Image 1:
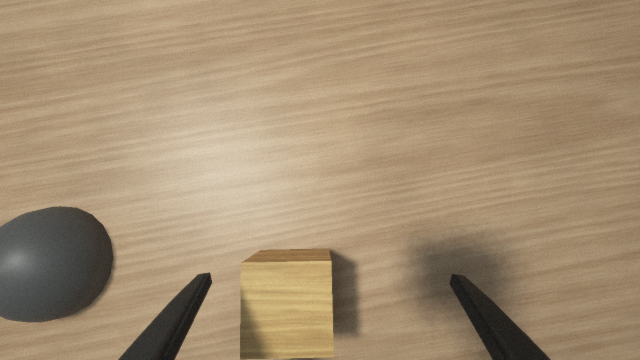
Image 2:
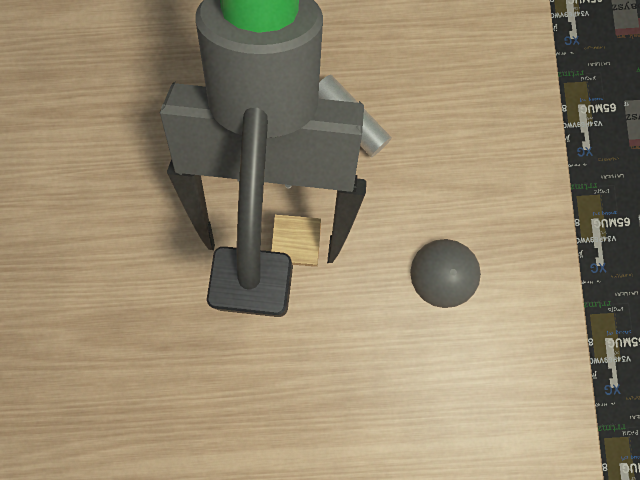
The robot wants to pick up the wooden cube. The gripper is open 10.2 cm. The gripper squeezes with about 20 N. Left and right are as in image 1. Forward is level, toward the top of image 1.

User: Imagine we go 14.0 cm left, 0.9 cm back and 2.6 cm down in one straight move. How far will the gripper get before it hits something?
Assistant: About 6.1 cm
